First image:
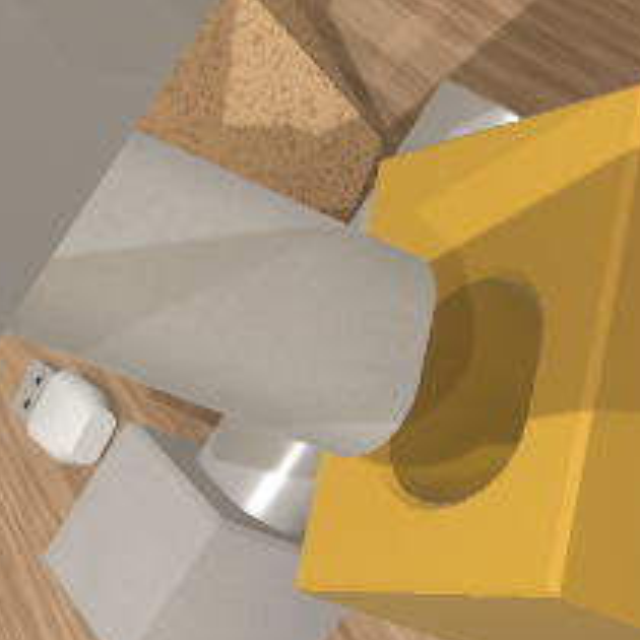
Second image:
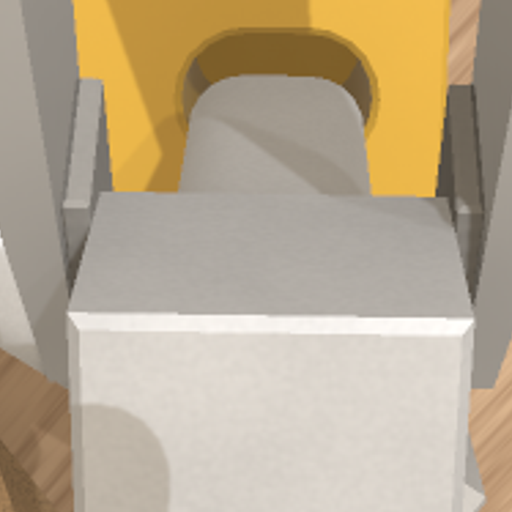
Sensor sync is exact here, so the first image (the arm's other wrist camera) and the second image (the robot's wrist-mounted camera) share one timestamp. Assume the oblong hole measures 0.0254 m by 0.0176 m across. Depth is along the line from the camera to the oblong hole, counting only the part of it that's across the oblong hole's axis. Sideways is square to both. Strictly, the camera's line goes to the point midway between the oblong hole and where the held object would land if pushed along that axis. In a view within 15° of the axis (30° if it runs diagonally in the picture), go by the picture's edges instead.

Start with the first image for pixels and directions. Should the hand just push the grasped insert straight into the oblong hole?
Not yet. Tilt the grasped insert's rear end 4° toward the camera, pivoting on its tip. Shift the grasped insert 1 mm toward the camera. Then push it straight in.

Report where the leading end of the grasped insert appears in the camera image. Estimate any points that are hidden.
[377, 356]

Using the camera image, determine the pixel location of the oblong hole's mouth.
[456, 387]

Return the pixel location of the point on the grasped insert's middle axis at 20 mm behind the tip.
[227, 295]

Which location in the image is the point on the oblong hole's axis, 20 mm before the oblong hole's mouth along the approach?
[325, 327]

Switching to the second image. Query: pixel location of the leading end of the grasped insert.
[276, 129]

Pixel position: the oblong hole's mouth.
[276, 100]

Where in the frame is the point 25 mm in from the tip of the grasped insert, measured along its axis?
[274, 199]

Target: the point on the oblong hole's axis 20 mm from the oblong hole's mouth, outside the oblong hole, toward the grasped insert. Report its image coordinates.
[276, 137]

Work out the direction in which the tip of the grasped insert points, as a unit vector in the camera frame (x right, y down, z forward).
[0.00, -0.40, 0.92]

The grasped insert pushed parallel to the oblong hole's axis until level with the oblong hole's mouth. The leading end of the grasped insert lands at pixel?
[276, 110]

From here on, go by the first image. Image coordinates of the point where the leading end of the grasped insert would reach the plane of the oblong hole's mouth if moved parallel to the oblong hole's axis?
[446, 388]
